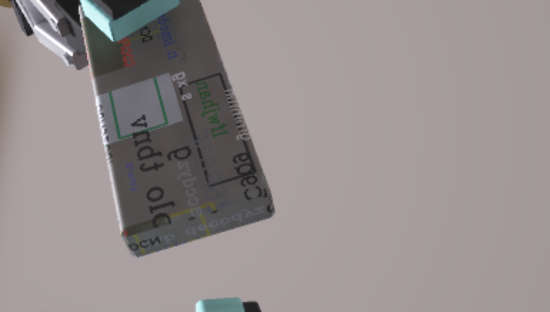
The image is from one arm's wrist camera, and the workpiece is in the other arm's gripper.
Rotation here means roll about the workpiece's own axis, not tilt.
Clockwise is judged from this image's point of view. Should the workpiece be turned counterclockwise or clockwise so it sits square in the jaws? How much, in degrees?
5° clockwise
